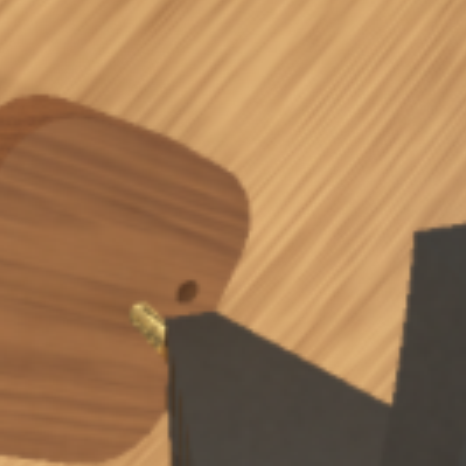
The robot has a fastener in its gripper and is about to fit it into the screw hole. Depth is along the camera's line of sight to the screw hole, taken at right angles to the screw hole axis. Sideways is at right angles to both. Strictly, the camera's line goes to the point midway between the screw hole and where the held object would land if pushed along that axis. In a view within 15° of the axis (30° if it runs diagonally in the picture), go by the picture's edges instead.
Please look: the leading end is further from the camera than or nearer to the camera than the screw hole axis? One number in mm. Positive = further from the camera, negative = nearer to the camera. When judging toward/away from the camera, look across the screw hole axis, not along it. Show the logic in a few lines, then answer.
Leading end at [139, 313], screw hole at [187, 292]
Gap along the axis ≈ 0.2 mm
Pushed straight in, it lands at [138, 312]
Its miss has a component of 21.7 px nearer to the camera
Scale that way ≈ 4.64 px/mm
Offset = 21.7 / 4.64 = 4.7 mm
Final answer: -4.7

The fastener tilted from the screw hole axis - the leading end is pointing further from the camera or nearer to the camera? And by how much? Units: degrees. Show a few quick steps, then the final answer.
If it were straight, the fastener would be seen about 40° from end-on
It's seen about 37° from end-on
Its rear end leans 40 - 37 = 3° nearer to the camera, so its leading end points further from the camera
Final answer: 3° further

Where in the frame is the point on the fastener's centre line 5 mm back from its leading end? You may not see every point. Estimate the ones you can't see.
[152, 327]

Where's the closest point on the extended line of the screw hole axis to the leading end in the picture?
[188, 292]

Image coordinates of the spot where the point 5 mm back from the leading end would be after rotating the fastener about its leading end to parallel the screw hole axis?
[153, 327]
